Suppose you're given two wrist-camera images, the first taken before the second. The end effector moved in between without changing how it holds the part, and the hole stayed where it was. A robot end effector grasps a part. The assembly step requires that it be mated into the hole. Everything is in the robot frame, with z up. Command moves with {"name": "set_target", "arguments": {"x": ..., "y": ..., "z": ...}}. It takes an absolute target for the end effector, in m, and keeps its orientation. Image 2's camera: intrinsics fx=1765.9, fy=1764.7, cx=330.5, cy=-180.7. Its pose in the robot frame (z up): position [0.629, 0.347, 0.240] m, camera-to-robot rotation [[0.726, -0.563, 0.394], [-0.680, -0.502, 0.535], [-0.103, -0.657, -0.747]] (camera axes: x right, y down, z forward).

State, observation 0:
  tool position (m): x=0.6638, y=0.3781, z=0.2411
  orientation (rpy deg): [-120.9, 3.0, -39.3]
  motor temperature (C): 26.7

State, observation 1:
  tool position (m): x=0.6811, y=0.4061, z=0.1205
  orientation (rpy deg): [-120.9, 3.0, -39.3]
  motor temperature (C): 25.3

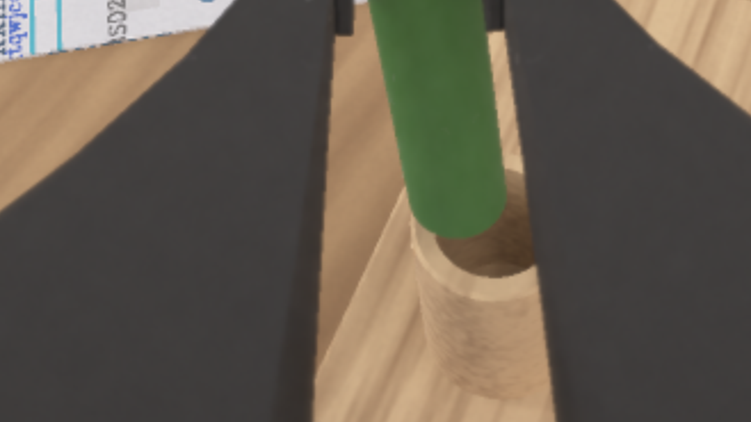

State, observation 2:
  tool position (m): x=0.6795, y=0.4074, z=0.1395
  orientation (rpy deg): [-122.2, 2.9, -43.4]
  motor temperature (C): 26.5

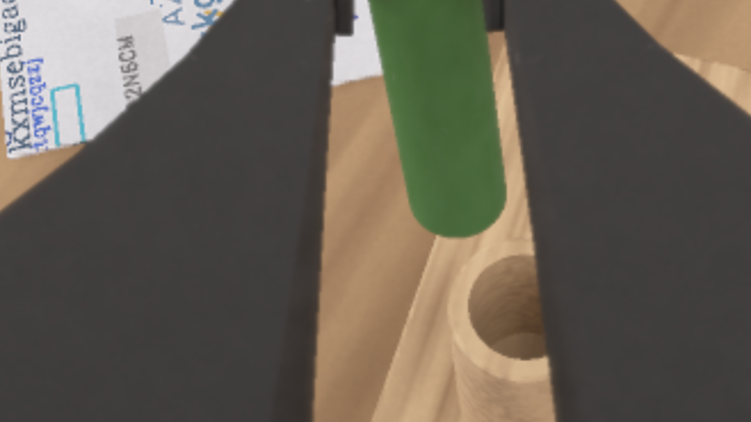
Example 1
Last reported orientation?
[-122.2, 2.9, -43.4]
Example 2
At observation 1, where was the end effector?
x=0.6811, y=0.4061, z=0.1205
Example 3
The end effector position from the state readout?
x=0.6795, y=0.4074, z=0.1395
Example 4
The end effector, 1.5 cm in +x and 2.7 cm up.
{"name": "set_target", "arguments": {"x": 0.6945, "y": 0.4074, "z": 0.1665}}
